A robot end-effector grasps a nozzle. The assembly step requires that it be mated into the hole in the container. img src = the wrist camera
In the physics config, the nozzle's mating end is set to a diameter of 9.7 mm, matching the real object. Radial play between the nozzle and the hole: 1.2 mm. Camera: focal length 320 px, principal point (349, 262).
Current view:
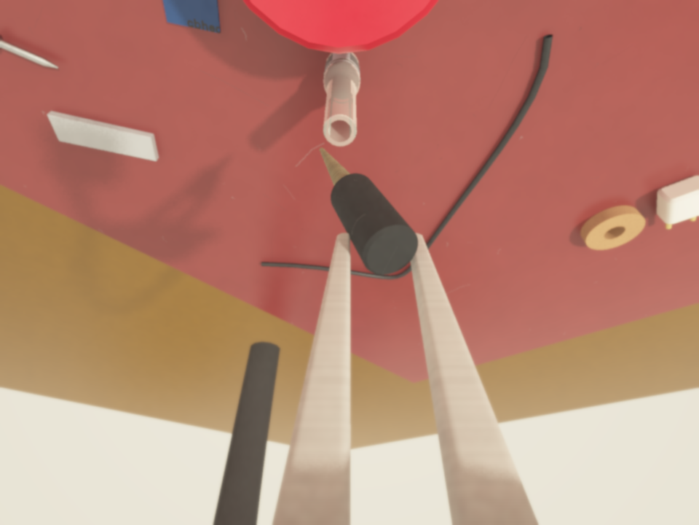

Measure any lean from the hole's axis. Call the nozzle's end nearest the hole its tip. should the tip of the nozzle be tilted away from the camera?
no

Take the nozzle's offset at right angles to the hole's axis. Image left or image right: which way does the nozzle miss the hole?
Image left

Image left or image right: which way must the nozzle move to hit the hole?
Image right

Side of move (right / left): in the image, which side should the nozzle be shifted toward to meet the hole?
Right

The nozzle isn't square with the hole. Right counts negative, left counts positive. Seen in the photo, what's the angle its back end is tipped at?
-15°

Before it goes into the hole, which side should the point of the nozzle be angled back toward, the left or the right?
It should be angled back toward the right.

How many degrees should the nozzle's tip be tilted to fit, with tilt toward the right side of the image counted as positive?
15°
